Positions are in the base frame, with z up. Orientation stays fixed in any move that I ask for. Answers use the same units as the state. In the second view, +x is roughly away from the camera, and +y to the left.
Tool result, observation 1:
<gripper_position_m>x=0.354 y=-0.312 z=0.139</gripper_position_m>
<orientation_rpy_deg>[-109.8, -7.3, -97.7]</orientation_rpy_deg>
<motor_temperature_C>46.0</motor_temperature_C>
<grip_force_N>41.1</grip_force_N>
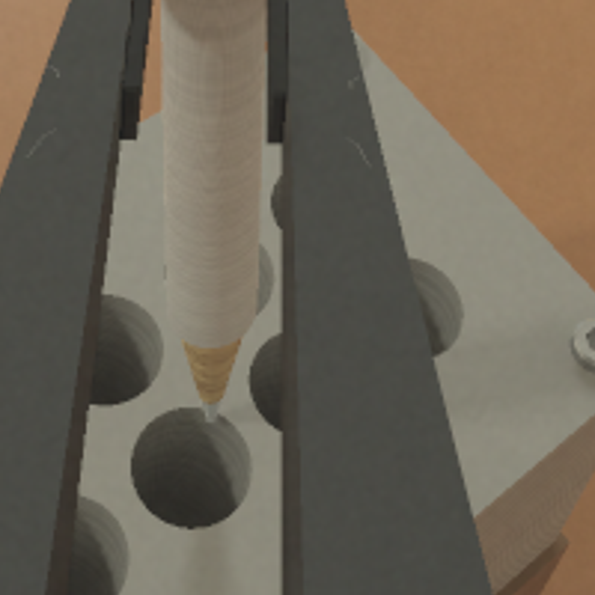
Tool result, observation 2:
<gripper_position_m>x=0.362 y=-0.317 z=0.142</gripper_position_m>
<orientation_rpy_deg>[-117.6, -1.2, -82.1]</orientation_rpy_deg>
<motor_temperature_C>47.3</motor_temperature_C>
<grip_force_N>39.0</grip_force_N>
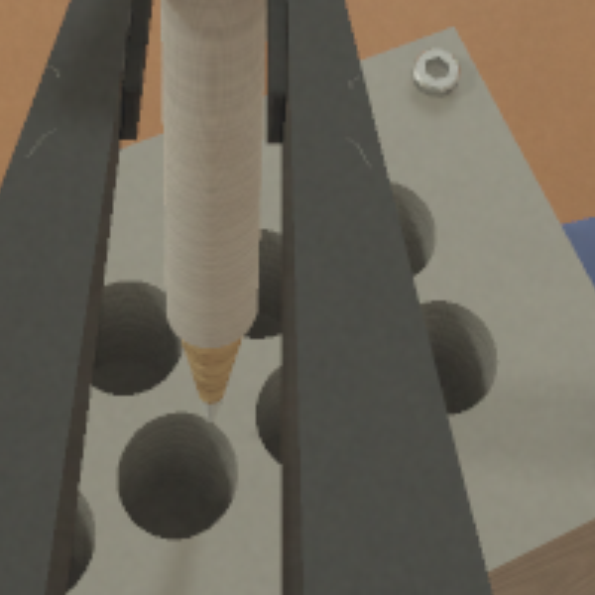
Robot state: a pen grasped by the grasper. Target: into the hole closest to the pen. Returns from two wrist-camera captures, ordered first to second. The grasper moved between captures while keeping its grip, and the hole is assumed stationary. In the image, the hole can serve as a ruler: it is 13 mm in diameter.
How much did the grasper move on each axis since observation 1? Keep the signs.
x=0.008 y=-0.005 z=0.003
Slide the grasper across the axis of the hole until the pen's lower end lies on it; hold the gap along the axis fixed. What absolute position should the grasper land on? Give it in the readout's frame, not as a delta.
x=0.357 y=-0.314 z=0.142
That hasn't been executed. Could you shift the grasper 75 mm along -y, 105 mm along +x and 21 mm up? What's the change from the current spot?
x=0.105 y=-0.075 z=0.021
